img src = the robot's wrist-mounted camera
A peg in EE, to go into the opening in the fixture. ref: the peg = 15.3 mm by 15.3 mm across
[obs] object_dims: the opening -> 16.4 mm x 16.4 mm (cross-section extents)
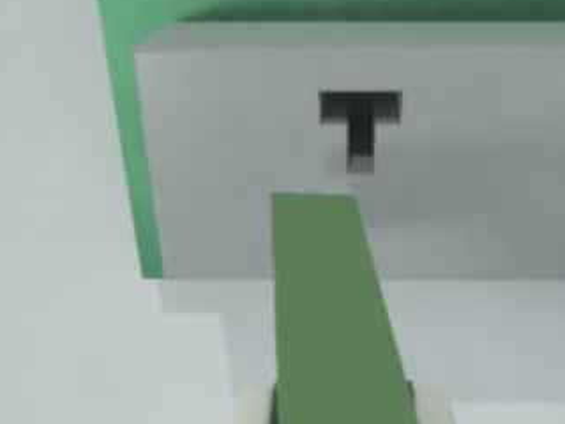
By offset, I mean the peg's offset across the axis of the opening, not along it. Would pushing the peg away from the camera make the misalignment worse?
Yes

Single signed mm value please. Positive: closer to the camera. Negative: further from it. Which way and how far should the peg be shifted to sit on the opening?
14.2

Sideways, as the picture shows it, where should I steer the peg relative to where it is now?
Further right

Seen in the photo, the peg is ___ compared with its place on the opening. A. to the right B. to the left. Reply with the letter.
B

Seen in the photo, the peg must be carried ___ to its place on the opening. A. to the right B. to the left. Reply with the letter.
A

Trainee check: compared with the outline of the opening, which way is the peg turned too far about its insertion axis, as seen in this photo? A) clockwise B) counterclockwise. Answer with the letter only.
A

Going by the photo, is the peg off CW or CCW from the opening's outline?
It's off 4° CW.

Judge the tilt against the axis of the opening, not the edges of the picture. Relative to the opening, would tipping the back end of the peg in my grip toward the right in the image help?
No

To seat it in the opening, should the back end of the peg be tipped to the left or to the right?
left

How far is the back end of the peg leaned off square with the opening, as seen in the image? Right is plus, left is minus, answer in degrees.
6°

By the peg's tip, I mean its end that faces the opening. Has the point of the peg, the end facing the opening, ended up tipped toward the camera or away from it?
Toward the camera
